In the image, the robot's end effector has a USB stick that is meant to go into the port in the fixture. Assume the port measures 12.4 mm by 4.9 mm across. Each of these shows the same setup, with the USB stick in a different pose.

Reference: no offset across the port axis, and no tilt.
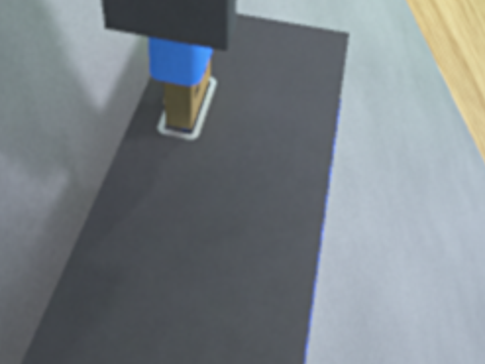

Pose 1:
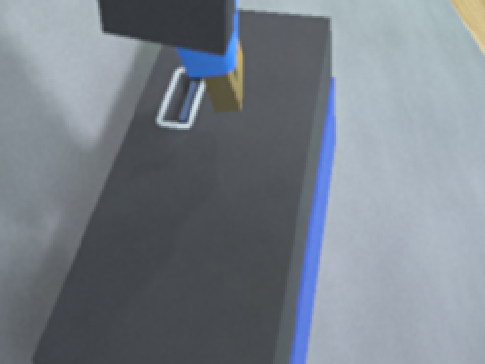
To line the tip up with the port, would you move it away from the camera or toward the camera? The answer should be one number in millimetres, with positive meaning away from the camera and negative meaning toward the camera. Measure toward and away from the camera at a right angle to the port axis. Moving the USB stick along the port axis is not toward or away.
8.2
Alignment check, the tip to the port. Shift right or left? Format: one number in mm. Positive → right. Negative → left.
-8.4
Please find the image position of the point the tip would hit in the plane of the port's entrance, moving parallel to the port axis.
x=234, y=123

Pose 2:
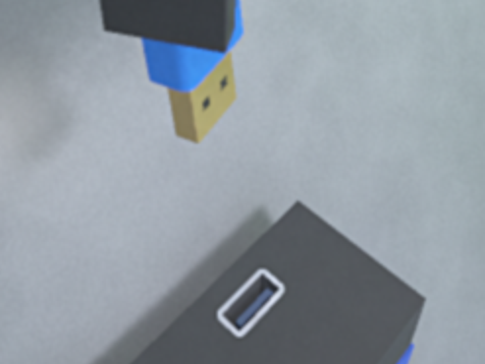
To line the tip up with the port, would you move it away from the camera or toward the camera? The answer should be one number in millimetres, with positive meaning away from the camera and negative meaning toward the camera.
-1.3
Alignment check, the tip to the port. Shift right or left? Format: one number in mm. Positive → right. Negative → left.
9.6
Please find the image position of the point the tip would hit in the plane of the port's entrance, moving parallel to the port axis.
x=203, y=291

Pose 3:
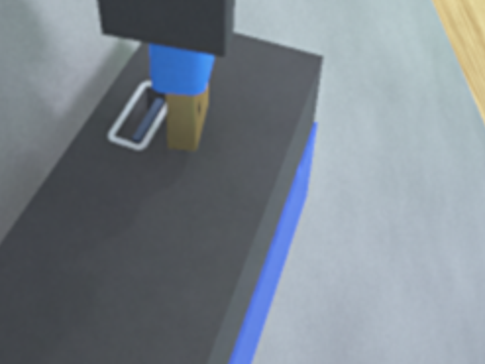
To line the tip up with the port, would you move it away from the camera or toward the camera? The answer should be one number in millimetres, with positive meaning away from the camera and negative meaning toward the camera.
5.3
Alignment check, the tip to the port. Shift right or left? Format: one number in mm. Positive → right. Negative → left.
-7.3
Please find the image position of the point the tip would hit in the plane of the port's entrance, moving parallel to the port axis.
x=188, y=136

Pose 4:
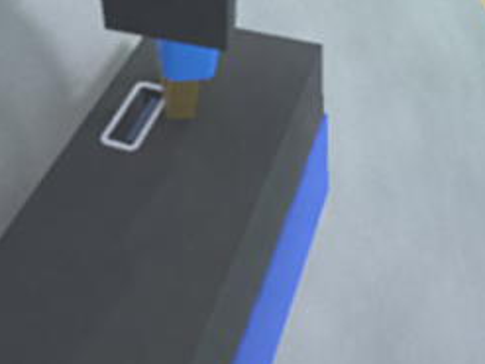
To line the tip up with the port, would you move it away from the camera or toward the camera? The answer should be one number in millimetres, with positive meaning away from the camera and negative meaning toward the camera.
-2.3
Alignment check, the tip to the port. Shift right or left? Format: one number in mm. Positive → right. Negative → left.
-7.0
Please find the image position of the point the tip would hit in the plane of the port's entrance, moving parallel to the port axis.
x=176, y=95

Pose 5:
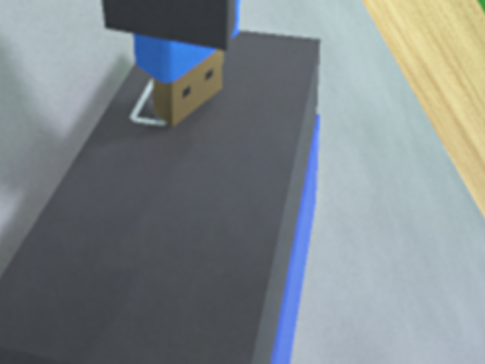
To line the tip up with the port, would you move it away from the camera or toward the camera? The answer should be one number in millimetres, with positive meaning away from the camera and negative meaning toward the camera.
3.7
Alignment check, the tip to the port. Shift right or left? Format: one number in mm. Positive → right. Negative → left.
-4.5
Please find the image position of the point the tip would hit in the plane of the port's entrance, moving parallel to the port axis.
x=188, y=109

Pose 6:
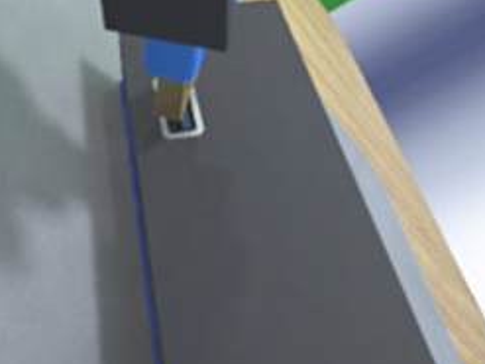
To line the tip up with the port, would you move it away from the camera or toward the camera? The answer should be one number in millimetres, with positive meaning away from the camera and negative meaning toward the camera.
0.0
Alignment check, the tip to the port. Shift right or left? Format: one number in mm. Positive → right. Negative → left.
0.0
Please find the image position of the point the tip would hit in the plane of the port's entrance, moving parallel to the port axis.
x=177, y=104

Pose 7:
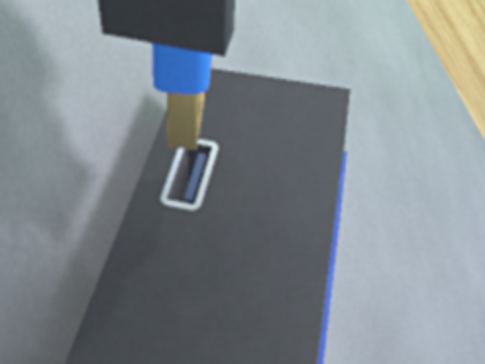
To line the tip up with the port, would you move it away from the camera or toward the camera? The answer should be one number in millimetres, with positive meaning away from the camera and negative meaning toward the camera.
0.0
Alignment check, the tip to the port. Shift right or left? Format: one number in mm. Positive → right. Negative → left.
0.0
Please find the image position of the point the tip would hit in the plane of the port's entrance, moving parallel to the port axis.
x=190, y=172
